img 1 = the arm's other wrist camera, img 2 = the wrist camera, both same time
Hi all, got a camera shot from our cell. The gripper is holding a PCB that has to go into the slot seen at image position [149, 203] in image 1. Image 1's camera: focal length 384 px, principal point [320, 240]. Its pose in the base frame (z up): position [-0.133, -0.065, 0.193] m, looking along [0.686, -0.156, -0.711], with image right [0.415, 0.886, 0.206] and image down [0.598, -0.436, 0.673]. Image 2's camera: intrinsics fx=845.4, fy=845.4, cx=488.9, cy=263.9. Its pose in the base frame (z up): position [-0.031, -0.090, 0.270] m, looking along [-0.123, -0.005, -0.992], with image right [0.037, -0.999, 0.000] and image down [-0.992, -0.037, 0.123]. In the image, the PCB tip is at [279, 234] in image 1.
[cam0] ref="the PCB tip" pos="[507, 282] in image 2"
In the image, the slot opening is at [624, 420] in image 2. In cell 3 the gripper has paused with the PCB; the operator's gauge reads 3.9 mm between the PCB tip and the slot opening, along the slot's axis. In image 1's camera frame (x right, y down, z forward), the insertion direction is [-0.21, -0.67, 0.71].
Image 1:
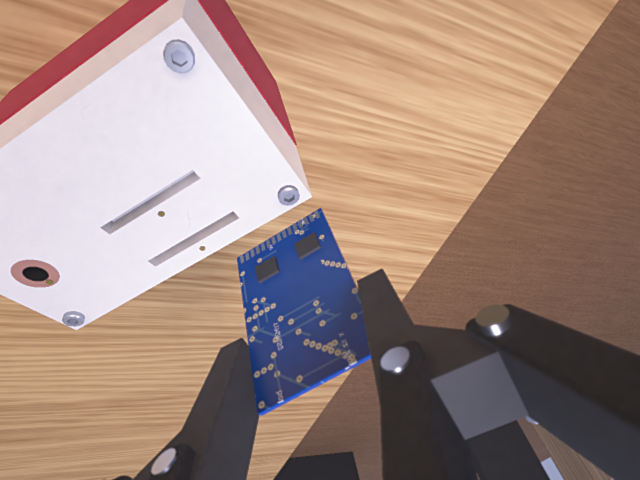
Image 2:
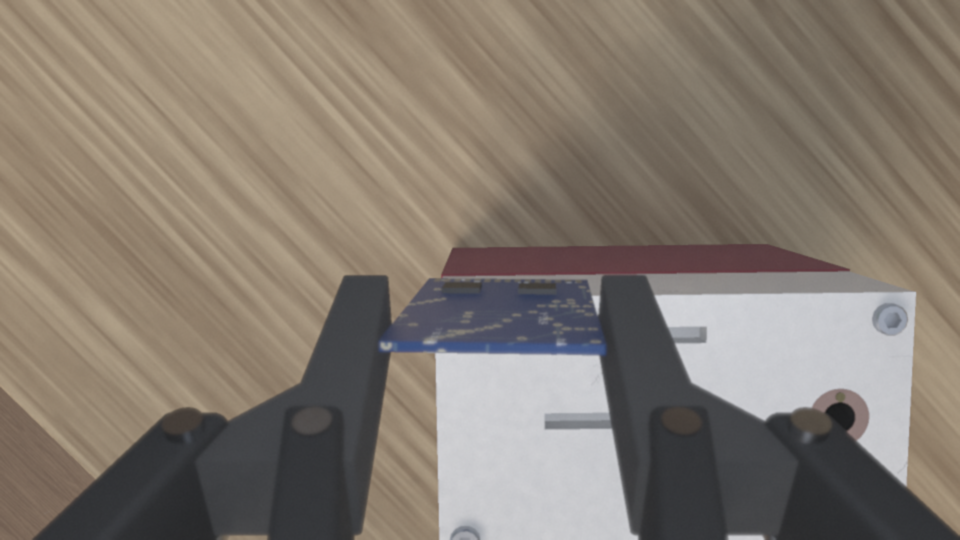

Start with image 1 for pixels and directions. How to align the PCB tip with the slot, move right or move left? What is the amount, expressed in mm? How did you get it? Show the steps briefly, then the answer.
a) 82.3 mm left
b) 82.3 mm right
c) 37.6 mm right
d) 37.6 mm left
Tip at [279, 234], slot at [149, 203]
Gap along the axis ≈ 3.9 mm
Pushed straight in, it lands at [277, 226]
Its miss has a component of 126.8 px right
Scale that way ≈ 3.37 px/mm
Offset = 126.8 / 3.37 = 37.6 mm
So: d

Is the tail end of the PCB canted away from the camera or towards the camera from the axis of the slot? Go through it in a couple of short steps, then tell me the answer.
Tip at [279, 234]
50 mm back along its center line: [317, 370]
If it were straight, that would be at [307, 379]
The difference has a component of 7.4 px towards the camera
At about 2.33 px/mm, that's 7.4 / 2.33 = 3.2 mm
Its tail end leans asin(3.2 / 50) = 4° that way, so its tip points away from the camera
So: towards

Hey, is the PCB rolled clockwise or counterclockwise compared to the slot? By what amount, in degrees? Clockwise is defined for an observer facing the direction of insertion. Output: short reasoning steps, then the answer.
Across its tip, its midline runs from [238, 258] to [321, 208]
Matched to the slot, that would run from [238, 259] to [321, 208]
So it's rolled about 1° clockwise
So: clockwise, 1°

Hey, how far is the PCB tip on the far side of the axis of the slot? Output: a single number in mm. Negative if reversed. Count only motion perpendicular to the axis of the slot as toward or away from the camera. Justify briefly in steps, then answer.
Image 1: tip at [279, 234], slot at [149, 203]
Image 2: tip at [507, 282], slot at [624, 420]
Let g be the gap along the axis, d the offset away from image 1's camera, and s the offset to the right in image 1
s ≈ 37.7 mm
In image 1 it looks 2.1 mm out along the axis: 0.62 g + 0.76 d - 0.2 s = 2.1
In image 2 it looks -8.1 mm across the axis (right is positive): 0.9 d - 0.44 s = -8.1
Solving: g = 4.0 mm, d = 9.4 mm
So: 9.4

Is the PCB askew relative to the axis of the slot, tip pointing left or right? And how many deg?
left, 2°

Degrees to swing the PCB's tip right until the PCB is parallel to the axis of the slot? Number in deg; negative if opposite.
2
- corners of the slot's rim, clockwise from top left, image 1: [99, 227], [192, 169], [201, 178], [109, 234]
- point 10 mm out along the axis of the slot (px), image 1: [145, 226]
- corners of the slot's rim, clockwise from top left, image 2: [544, 413], [705, 411], [705, 427], [544, 429]
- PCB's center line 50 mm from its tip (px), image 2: [492, 343]
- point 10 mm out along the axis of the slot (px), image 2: [632, 435]
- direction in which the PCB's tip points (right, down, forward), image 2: [0.07, -0.15, 0.99]
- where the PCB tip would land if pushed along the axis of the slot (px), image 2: [507, 279]

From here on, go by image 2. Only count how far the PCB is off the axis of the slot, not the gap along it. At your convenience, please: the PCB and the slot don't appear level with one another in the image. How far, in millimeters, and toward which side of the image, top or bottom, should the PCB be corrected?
Toward the bottom, 29.9 mm

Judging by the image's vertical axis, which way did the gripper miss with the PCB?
Up

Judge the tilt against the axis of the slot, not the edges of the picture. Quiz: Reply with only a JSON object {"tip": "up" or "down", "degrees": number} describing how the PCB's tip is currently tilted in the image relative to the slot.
{"tip": "up", "degrees": 2}

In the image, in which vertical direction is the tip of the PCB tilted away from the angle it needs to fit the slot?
Up
